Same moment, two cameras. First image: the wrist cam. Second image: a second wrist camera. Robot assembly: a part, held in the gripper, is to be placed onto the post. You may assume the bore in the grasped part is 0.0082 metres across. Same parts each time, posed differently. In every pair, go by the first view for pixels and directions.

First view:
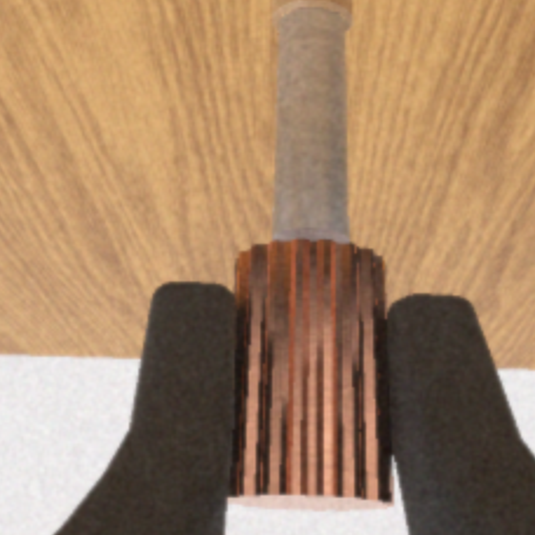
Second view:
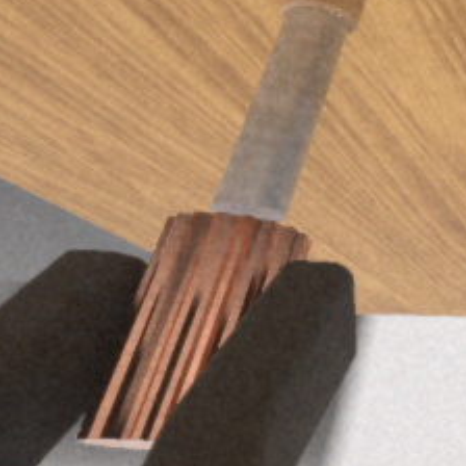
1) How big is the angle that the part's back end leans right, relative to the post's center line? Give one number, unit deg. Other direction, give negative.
0.0
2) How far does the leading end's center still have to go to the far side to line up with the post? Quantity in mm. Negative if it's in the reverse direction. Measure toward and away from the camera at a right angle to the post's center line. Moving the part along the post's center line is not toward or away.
0.0
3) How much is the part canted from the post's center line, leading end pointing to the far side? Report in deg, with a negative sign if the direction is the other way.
0.0
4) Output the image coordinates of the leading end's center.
(310, 262)
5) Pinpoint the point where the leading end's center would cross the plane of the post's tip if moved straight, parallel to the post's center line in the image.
(310, 241)

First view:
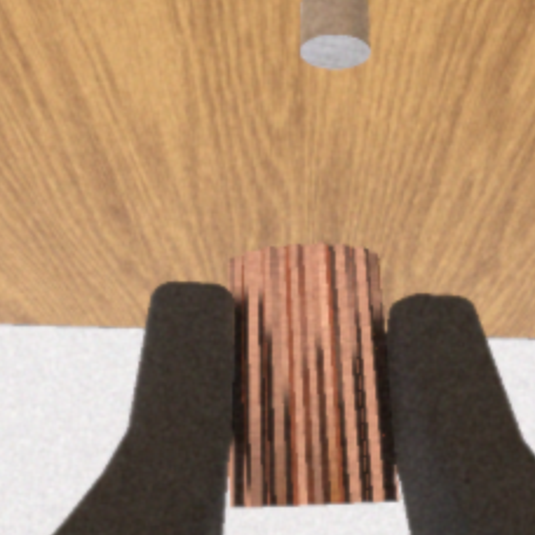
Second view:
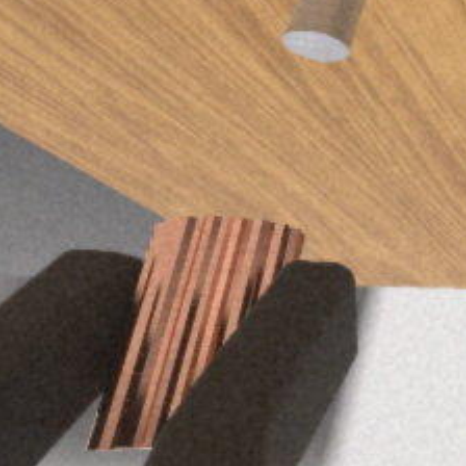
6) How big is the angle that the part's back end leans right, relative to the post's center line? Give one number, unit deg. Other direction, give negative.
3.4
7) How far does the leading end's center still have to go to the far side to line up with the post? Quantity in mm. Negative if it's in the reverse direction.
-2.1
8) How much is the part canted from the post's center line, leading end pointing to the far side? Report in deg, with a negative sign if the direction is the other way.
-4.9
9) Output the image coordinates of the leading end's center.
(303, 261)
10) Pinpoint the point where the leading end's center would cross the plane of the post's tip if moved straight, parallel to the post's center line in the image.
(306, 61)

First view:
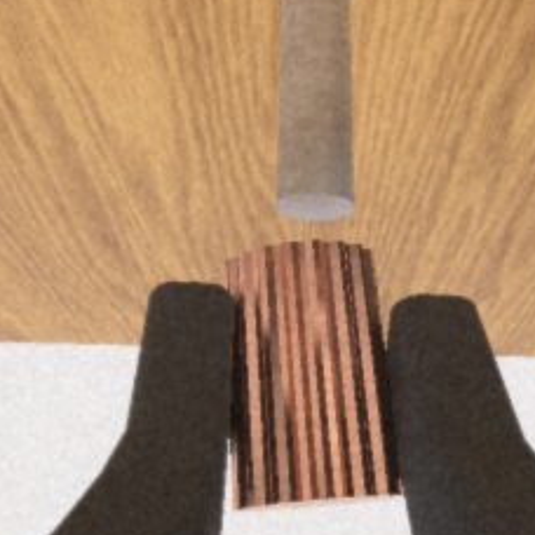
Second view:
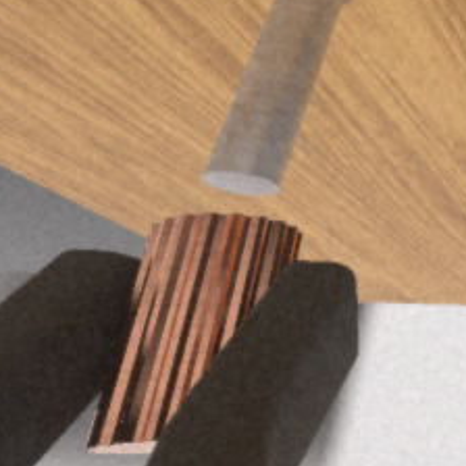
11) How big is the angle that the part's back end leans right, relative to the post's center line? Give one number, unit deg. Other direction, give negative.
5.9
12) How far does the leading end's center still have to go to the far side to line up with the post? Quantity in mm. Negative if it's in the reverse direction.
-3.6
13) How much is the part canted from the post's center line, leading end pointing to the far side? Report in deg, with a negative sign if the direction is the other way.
-1.8
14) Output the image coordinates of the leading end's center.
(298, 261)
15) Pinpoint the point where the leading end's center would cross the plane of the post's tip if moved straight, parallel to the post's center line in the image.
(299, 219)

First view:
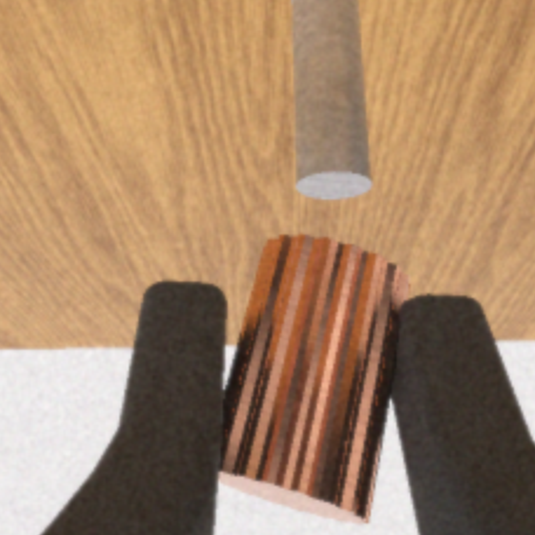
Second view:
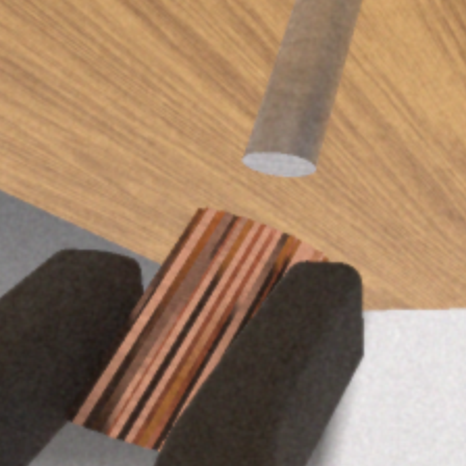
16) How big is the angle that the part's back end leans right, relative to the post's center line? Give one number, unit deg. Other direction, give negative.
-15.5
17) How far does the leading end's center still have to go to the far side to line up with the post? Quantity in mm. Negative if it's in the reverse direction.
-1.4
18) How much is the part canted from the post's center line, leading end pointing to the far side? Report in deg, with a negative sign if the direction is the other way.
2.2
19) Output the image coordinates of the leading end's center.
(336, 265)
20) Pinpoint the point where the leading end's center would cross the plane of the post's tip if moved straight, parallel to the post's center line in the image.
(332, 190)

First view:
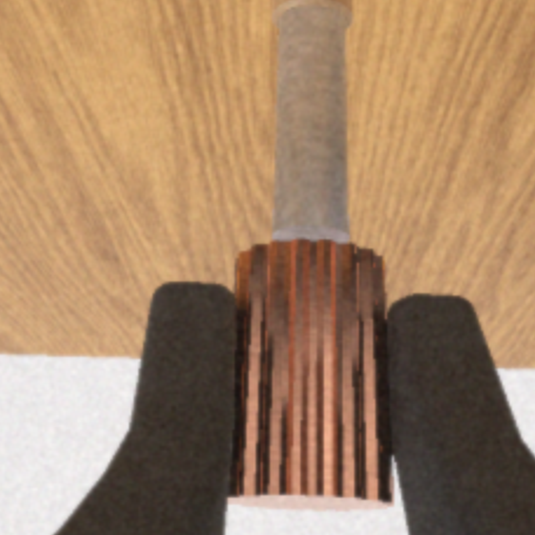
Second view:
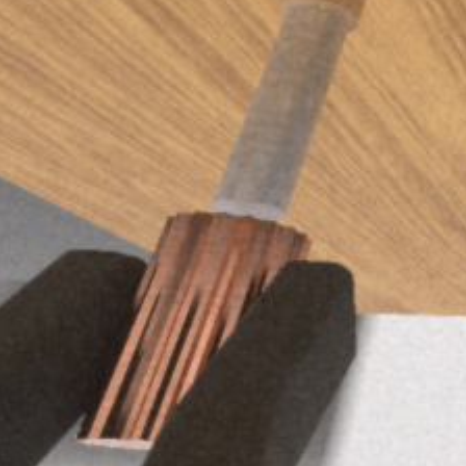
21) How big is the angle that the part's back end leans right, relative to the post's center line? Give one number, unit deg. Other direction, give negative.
0.0
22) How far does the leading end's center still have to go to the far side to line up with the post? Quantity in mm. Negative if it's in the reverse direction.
0.0
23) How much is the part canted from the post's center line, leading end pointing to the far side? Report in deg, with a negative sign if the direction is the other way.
0.0
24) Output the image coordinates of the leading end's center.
(310, 262)
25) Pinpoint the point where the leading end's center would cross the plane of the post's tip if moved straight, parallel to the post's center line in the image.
(310, 237)
